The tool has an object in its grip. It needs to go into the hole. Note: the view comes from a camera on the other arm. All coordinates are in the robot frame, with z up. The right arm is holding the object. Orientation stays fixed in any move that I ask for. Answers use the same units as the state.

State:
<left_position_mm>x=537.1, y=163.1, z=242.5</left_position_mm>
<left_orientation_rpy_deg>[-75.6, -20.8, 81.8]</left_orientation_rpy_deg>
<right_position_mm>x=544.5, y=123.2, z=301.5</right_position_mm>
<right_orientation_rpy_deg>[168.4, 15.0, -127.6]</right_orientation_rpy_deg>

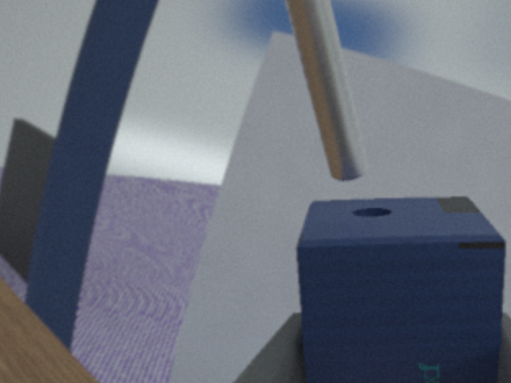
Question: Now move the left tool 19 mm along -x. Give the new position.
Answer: x=518.1, y=163.1, z=242.5
